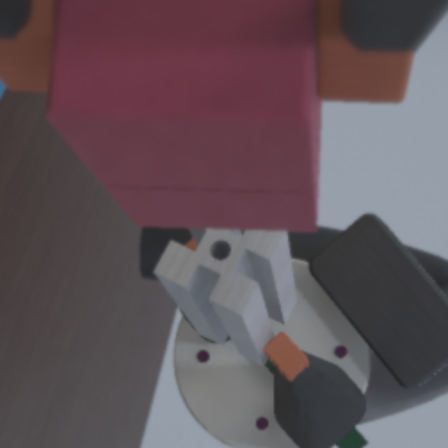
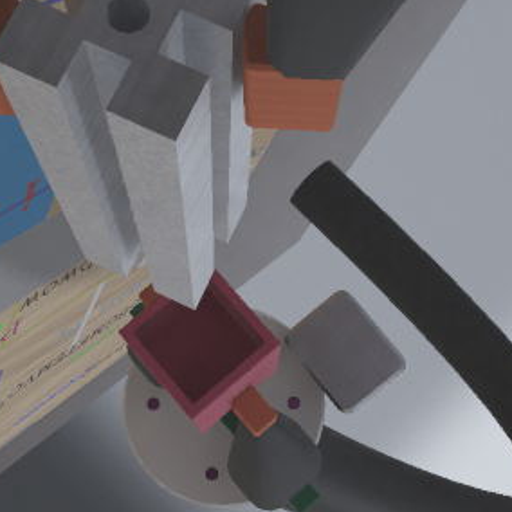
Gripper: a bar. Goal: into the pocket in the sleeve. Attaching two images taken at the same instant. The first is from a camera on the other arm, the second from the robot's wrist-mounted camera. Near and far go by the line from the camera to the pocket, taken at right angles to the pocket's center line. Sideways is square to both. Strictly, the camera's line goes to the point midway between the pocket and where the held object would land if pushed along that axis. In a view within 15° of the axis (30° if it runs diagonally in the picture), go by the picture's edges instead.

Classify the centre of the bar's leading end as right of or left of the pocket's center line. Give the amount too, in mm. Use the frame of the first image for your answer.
8.8 mm left
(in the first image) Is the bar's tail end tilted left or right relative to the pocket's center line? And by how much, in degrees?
1° left
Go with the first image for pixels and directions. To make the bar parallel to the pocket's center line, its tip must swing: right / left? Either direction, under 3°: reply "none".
none
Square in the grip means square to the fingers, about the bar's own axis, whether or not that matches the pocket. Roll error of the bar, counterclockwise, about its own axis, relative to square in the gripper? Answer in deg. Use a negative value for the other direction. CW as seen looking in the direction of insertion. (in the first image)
-22
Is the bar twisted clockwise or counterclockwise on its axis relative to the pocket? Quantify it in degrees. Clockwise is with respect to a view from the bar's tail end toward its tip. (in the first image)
24° counterclockwise
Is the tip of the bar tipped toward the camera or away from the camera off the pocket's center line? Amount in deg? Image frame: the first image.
2° away
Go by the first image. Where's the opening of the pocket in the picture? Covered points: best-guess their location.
(232, 143)
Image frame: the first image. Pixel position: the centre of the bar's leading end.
(220, 250)
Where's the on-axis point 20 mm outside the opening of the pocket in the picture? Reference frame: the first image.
(244, 181)
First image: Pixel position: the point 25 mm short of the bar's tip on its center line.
(231, 278)
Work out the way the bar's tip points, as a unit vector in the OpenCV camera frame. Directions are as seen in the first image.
[0.00, -0.24, -0.97]
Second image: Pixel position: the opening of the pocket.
(199, 337)
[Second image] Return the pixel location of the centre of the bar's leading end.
(166, 232)
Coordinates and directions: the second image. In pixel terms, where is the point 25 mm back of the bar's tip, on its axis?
(158, 181)
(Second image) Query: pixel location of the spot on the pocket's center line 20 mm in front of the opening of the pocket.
(193, 321)
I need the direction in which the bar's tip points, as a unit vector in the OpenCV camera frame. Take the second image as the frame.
[-0.02, 0.25, 0.97]
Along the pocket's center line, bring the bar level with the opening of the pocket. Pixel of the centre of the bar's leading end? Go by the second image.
(188, 299)
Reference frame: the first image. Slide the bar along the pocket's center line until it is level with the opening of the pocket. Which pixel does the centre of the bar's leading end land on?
(175, 166)
